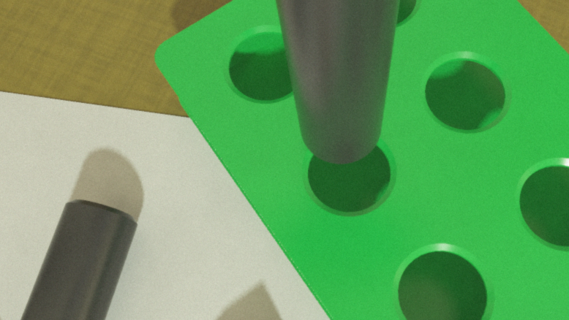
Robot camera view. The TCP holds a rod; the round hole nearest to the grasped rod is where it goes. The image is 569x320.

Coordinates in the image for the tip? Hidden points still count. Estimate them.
(340, 128)
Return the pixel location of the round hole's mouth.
(349, 170)
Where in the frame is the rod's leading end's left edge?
(306, 128)
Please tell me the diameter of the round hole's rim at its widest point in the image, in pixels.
84 px
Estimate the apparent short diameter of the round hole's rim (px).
78 px
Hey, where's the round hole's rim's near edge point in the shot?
(349, 210)
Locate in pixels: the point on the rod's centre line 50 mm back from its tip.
(338, 48)
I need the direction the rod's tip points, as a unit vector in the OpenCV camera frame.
[0.02, 0.30, 0.95]
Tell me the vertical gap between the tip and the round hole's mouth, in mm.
11 mm
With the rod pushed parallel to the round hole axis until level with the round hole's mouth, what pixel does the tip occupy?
(341, 140)
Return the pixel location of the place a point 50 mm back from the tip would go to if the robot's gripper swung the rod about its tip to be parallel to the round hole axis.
(338, 48)
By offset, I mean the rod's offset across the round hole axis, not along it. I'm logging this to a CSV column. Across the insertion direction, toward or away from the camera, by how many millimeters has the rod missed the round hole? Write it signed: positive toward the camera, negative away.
-11
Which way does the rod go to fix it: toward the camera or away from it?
Toward the camera, 11 mm.
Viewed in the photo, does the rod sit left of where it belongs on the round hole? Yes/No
Yes
